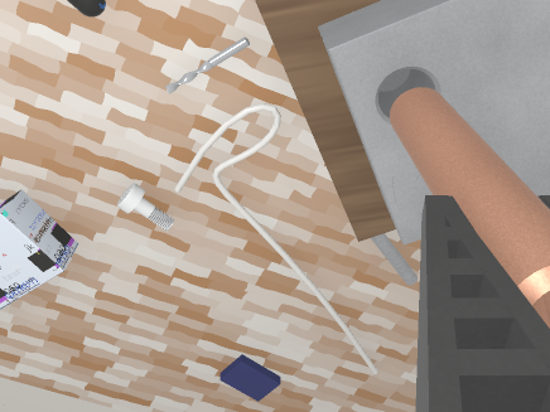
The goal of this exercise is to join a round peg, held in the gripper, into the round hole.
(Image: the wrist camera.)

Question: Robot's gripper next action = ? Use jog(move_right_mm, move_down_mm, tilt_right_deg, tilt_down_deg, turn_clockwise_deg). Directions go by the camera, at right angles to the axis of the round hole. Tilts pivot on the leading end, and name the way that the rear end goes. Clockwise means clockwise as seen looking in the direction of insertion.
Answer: jog(0.5, -0.2, 0, 0, 0)
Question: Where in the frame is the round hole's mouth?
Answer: [408, 97]
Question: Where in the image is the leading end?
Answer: [415, 110]
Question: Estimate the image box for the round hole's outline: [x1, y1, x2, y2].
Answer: [379, 70, 436, 123]
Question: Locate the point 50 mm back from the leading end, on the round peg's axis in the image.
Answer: [494, 214]
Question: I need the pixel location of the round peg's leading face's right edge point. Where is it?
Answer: [436, 110]
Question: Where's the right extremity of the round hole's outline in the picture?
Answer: [436, 97]
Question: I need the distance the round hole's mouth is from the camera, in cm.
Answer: 15.2 cm
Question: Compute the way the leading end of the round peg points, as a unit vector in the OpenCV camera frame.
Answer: [0.00, -0.41, 0.91]
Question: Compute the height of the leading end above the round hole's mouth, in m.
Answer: 0.0097 m
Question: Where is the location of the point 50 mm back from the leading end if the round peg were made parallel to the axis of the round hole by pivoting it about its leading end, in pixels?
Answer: [494, 214]
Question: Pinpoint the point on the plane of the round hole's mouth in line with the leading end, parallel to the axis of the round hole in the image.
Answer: [406, 98]
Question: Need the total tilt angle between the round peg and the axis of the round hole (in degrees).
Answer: 0°
